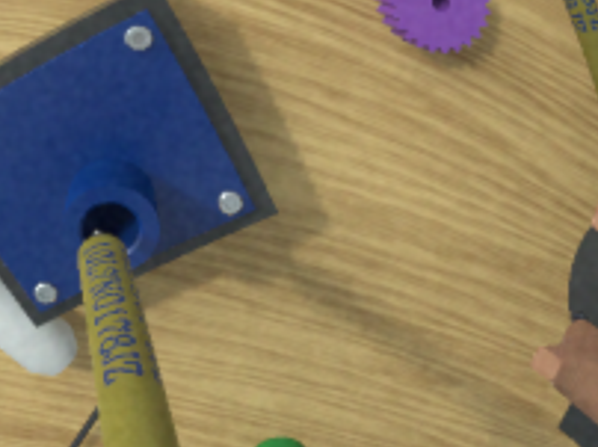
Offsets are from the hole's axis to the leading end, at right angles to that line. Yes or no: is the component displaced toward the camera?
Yes
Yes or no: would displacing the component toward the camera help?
No
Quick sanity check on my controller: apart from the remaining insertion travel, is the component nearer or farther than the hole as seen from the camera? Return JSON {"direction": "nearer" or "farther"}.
{"direction": "nearer"}
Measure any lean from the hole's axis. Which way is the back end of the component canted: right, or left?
It's canted right.
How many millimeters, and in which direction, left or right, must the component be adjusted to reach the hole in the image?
3 mm, right
